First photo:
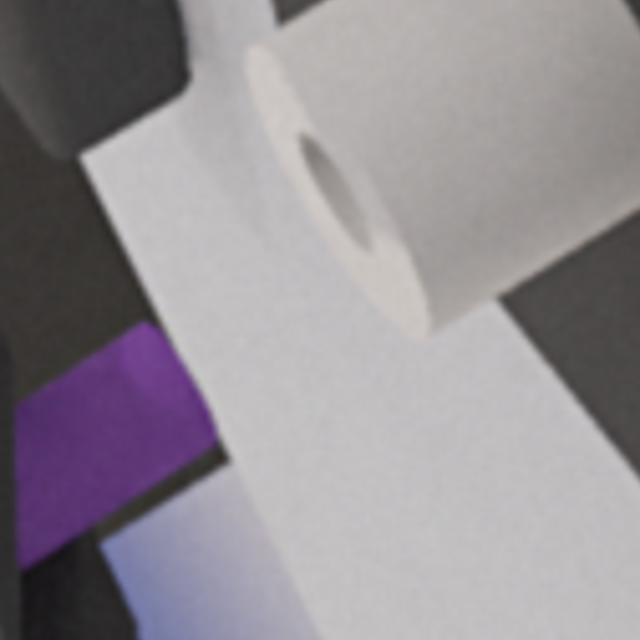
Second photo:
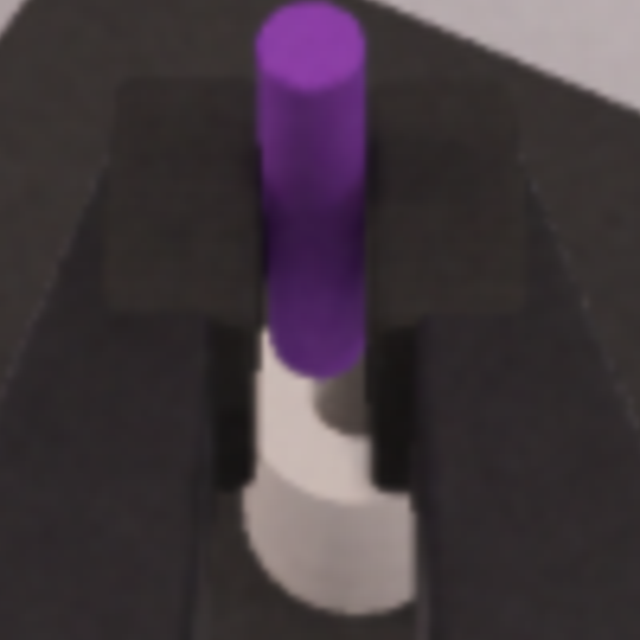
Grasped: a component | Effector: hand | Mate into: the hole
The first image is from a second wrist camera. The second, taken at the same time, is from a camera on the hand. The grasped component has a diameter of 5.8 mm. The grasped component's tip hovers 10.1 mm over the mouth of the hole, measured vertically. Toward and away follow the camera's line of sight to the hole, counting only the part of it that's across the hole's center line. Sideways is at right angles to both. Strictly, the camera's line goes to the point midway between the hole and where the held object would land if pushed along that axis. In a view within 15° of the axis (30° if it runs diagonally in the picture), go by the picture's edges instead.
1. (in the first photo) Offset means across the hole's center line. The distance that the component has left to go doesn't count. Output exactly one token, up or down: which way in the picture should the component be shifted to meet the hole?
up
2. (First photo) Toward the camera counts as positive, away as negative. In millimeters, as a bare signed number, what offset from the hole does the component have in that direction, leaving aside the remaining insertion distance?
1
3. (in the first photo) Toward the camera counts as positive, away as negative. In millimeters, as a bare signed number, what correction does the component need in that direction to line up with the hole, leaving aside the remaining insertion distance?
-1
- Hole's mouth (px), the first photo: (335, 192)
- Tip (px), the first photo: (184, 379)
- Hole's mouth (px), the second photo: (357, 393)
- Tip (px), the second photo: (317, 337)
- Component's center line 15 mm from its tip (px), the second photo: (314, 196)
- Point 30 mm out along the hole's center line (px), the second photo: (364, 106)
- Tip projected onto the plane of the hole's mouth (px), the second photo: (316, 426)
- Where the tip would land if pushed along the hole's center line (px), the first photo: (379, 259)
